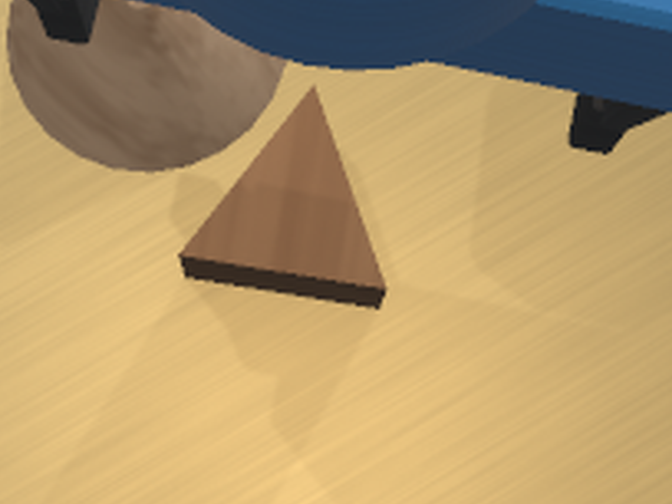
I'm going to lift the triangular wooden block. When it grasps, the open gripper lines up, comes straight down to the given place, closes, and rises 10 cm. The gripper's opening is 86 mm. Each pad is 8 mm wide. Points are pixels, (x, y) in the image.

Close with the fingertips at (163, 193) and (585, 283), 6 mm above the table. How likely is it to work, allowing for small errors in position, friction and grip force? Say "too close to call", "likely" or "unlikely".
too close to call
